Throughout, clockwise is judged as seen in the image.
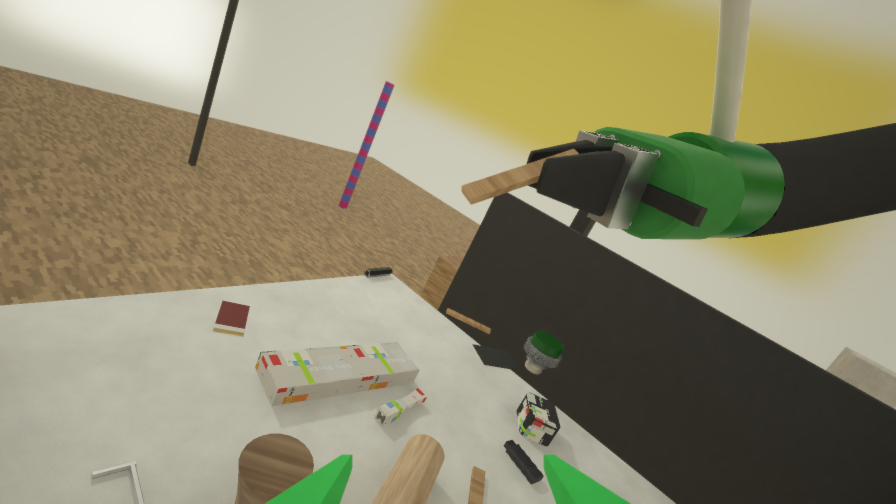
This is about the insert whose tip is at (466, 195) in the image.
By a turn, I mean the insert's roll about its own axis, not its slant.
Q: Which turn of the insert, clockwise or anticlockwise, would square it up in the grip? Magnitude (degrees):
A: 19 degrees anticlockwise
